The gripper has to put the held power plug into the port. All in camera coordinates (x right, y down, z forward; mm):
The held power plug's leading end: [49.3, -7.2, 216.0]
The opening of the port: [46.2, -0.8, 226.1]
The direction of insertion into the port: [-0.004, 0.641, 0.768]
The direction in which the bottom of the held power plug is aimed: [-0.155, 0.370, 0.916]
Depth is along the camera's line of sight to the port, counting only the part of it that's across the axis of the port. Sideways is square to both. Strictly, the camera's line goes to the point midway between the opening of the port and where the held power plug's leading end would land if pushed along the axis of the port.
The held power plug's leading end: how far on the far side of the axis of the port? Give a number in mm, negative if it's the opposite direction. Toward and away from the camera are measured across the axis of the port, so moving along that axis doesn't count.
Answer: -0.5
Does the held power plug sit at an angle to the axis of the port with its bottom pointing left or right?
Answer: Left
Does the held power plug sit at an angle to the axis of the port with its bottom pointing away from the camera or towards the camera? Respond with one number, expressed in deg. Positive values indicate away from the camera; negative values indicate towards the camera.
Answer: 14
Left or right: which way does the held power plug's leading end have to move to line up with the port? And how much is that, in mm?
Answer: 3.3 mm left
